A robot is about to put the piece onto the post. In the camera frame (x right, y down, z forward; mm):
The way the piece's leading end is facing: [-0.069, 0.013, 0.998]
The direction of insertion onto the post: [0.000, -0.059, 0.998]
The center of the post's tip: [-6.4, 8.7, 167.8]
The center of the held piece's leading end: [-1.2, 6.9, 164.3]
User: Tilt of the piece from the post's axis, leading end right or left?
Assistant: left
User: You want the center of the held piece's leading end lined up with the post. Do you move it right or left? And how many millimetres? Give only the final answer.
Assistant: 5.1 mm left
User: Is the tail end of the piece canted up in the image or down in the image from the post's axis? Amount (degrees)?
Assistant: 4° up
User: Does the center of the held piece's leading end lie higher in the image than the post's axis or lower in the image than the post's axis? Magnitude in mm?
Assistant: 1.9 mm higher
